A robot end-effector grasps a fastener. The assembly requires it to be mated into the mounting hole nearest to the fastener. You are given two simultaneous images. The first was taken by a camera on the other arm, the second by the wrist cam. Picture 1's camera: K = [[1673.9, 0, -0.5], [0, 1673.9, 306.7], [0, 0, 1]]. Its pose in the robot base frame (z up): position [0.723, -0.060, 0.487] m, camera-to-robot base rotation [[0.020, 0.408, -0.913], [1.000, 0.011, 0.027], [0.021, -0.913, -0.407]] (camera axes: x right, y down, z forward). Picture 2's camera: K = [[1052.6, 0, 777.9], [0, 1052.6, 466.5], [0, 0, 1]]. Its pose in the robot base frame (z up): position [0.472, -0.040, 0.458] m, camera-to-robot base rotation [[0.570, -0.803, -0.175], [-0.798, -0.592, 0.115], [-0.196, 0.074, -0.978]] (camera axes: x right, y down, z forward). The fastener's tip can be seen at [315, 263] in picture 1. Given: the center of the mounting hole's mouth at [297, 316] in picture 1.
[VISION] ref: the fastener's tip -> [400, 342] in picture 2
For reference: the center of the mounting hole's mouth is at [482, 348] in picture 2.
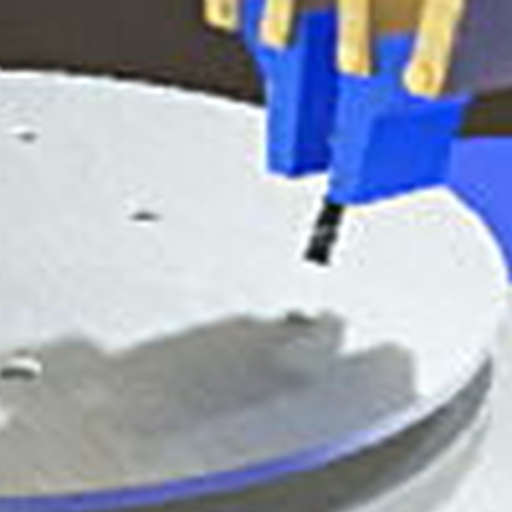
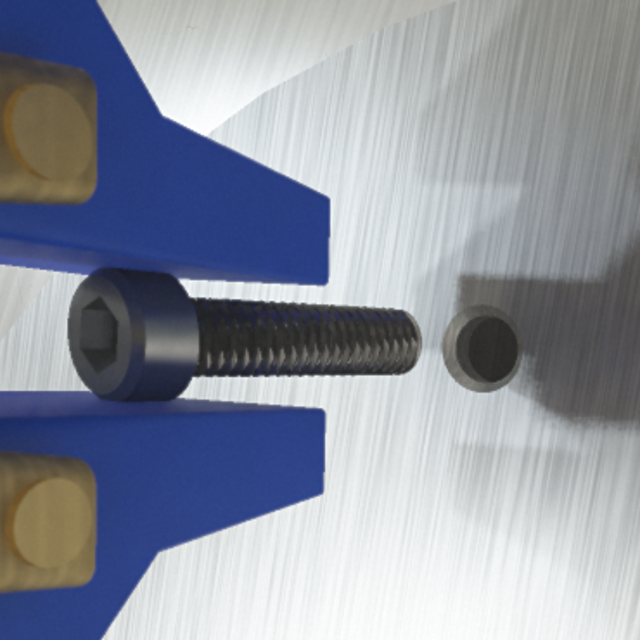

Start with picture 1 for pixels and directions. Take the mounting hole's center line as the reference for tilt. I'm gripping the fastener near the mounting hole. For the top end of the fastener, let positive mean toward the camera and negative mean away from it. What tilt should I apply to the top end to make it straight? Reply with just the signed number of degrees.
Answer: 15
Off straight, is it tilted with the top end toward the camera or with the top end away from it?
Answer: Top away
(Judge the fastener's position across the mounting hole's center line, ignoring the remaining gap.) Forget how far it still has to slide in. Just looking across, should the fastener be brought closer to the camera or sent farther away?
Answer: closer
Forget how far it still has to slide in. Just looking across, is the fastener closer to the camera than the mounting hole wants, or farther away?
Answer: farther away
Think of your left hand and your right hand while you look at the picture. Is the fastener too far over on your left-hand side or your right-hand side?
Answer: It's too far over on the right-hand side.
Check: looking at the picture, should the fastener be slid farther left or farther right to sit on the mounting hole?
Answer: Farther left
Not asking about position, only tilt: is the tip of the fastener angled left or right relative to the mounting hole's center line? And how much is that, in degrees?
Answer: Left, 12 degrees
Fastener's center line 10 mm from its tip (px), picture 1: [332, 210]
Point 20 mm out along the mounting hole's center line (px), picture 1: [308, 213]
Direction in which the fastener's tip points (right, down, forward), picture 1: [-0.27, 0.94, 0.19]
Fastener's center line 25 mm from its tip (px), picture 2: [104, 335]
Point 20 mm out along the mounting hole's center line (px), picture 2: [362, 339]
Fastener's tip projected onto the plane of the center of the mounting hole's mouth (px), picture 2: [455, 346]
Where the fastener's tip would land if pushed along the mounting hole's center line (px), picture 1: [310, 313]
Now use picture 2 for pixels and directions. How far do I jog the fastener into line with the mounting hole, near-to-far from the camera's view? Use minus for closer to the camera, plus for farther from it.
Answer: -2.9 mm
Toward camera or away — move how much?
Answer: 2.9 mm toward the camera.
